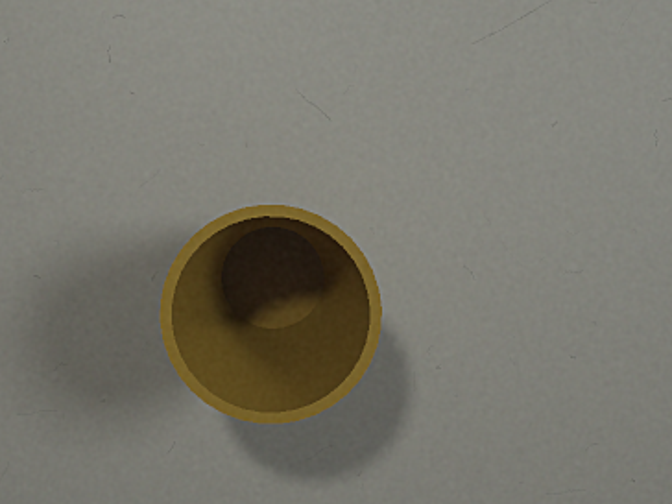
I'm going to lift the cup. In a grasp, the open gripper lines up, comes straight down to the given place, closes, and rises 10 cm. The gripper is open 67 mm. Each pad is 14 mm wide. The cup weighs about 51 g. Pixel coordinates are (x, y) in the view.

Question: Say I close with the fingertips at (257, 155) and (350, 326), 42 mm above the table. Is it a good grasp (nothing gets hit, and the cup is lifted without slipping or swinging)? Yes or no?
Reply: No
